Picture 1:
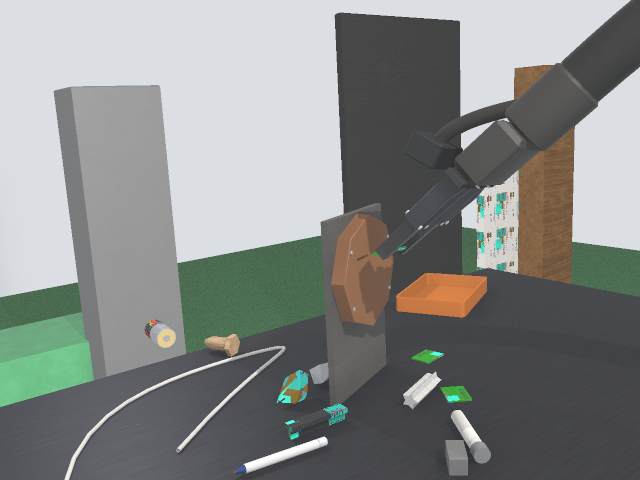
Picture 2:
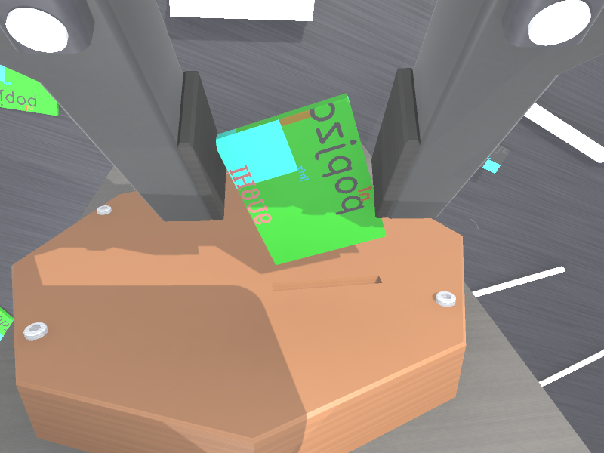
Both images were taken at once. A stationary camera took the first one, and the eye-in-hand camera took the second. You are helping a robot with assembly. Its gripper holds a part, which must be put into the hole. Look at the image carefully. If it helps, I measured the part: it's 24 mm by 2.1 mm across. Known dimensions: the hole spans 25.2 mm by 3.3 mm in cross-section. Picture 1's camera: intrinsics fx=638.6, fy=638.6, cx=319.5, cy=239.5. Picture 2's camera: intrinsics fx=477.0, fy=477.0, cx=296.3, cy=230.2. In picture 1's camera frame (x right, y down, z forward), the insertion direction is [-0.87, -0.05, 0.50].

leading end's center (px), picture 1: (373, 254)
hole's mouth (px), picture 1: (362, 257)
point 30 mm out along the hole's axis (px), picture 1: (390, 259)
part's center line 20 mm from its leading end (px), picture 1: (393, 250)
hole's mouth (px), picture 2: (326, 282)
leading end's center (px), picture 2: (329, 248)
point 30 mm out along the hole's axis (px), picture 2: (329, 158)
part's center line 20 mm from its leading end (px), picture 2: (300, 173)
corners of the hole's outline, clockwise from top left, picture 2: (271, 282), (378, 275), (382, 283), (272, 291)
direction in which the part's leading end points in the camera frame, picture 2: [0.31, 0.71, 0.63]
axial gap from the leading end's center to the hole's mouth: 12 mm
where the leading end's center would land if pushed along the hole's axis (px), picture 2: (328, 294)
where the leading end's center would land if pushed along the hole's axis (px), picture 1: (362, 253)
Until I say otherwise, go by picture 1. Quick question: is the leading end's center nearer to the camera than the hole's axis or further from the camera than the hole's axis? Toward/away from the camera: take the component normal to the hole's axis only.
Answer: nearer
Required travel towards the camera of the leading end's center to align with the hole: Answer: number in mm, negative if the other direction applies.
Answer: -1
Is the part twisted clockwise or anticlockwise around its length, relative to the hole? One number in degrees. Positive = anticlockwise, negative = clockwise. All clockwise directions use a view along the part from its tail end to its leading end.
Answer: -6
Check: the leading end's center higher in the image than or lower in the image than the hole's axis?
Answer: higher
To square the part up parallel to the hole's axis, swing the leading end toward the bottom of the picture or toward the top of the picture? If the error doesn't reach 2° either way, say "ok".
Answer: up
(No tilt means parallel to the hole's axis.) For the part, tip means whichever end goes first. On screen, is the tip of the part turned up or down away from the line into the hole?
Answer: down
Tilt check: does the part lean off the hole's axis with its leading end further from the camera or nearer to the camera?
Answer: nearer
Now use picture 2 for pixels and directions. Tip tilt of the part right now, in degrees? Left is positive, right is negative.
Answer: -17°
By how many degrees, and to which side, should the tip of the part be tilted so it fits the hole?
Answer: 17° to the left
